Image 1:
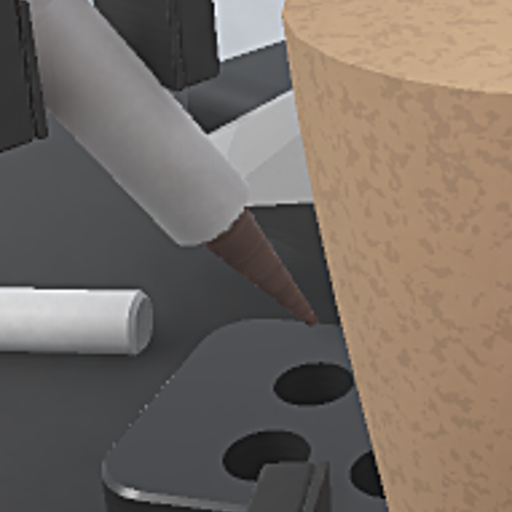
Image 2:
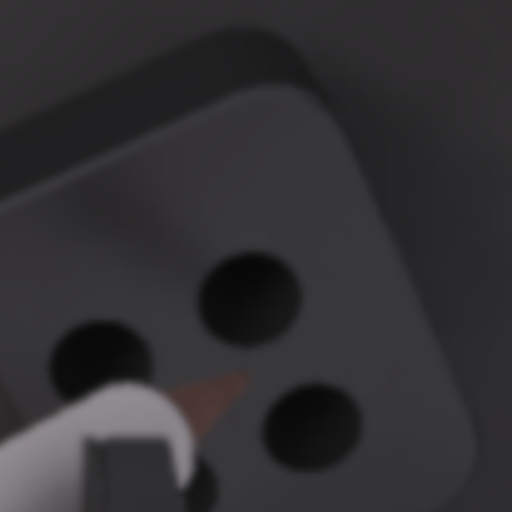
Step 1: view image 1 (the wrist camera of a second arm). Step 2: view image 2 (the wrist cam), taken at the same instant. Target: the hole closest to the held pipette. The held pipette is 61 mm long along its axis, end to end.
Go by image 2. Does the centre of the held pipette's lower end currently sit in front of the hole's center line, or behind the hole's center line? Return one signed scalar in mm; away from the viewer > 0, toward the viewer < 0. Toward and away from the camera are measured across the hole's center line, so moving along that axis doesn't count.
+2
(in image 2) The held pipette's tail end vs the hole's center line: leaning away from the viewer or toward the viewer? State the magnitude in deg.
19 degrees toward
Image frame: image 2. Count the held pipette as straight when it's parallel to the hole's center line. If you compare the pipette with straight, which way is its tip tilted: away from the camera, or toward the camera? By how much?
Away from the camera, 19 degrees
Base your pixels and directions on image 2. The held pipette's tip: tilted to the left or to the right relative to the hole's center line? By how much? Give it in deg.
26 degrees right
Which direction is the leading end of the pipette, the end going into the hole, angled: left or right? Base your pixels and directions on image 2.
right
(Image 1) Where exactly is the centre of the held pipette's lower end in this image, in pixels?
x=313, y=322
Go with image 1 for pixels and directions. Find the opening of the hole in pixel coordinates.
x=314, y=383
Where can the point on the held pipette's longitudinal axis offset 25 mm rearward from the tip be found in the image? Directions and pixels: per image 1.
x=205, y=205
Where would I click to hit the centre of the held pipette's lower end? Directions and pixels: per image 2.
x=243, y=377
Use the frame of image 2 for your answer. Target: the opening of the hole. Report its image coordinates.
x=249, y=300
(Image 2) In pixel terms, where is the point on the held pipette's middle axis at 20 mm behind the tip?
x=154, y=433
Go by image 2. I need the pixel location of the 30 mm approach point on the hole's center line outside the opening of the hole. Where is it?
x=294, y=428
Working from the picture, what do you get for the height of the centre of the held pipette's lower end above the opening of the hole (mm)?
12
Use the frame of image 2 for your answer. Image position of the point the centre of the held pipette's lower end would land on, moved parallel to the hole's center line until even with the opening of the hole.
x=228, y=329
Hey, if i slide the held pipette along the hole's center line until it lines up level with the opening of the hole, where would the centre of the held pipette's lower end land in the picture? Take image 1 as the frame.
x=319, y=398
